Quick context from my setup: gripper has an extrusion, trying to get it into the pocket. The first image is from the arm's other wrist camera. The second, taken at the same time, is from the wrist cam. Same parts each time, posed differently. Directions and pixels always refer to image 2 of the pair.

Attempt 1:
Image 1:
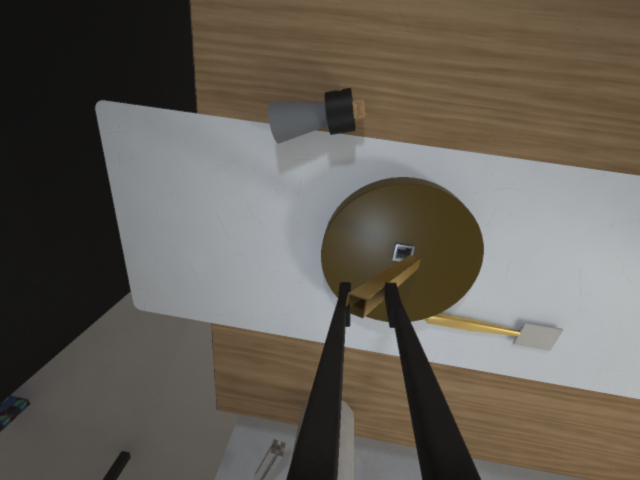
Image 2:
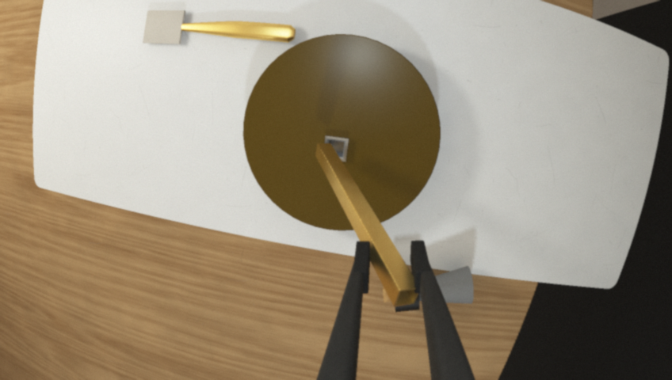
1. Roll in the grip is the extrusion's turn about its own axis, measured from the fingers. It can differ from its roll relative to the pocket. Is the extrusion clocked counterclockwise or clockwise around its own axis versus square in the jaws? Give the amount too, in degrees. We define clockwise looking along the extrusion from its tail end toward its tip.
Clockwise, 14°
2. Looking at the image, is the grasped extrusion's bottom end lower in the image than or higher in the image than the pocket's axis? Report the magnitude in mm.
Higher, 0.8 mm
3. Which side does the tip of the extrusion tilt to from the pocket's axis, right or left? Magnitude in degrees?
Left, 21°
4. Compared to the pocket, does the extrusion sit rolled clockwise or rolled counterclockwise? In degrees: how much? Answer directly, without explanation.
0°
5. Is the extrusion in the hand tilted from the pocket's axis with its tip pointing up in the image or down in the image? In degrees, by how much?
Up, 18°
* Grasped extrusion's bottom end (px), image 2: [323, 149]
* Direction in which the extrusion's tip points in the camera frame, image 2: [-0.27, -0.52, 0.81]

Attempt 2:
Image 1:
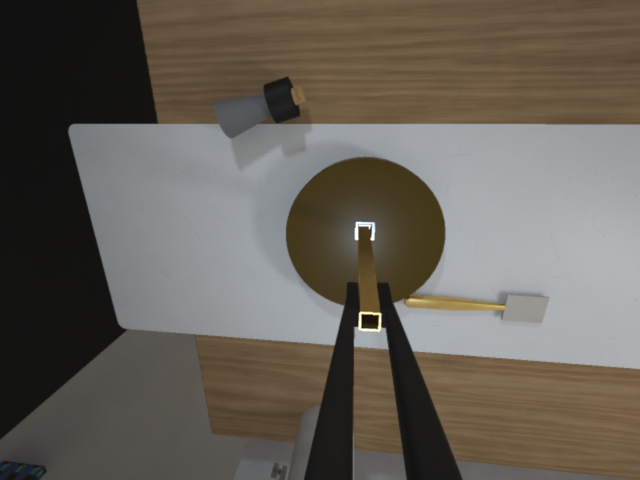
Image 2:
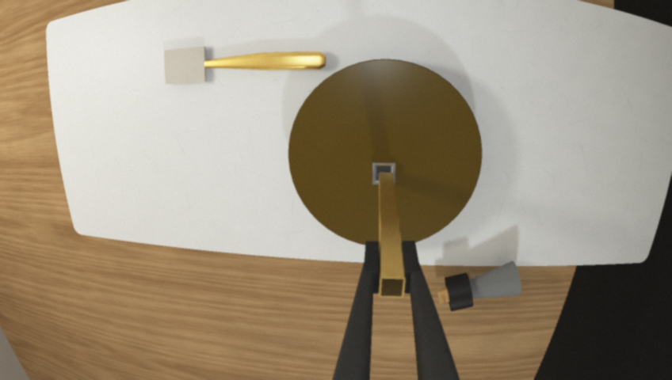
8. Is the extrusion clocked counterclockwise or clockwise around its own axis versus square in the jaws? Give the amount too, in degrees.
Clockwise, 3°
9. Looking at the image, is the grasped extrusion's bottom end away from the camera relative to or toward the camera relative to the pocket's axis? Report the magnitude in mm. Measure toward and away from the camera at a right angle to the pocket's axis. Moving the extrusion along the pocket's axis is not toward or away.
Away, 1.9 mm
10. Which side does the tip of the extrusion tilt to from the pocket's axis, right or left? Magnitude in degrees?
0°
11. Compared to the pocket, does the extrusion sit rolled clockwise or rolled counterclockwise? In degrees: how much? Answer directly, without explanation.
Clockwise, 1°
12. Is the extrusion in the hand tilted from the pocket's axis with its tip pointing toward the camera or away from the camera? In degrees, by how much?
0°
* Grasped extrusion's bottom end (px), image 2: [385, 178]
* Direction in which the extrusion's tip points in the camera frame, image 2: [0.11, -0.33, 0.94]

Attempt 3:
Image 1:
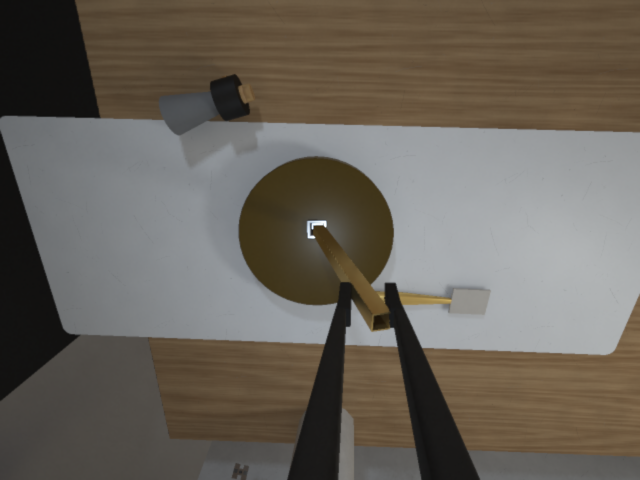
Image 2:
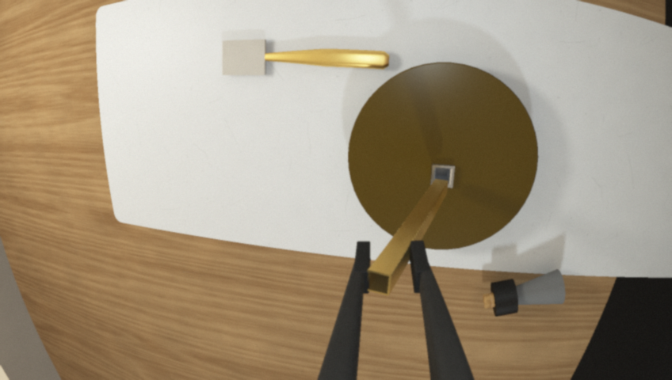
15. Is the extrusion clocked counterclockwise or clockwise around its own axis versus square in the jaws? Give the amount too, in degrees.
Clockwise, 4°
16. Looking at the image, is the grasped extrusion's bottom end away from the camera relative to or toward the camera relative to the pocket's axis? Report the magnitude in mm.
Away, 2.9 mm
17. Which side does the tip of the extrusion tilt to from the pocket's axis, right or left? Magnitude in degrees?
Right, 13°
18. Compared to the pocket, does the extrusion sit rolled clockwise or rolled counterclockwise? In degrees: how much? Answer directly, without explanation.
0°
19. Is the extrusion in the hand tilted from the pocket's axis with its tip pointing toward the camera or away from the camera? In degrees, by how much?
Away, 6°
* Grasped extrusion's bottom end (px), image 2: [440, 186]
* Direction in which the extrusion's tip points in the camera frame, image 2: [0.44, -0.28, 0.85]
